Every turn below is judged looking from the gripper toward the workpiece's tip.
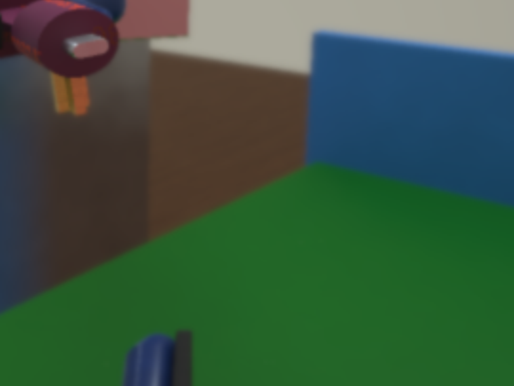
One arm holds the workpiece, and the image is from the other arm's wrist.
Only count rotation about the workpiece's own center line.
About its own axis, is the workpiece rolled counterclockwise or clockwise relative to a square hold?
Clockwise

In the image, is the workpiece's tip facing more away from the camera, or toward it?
Toward
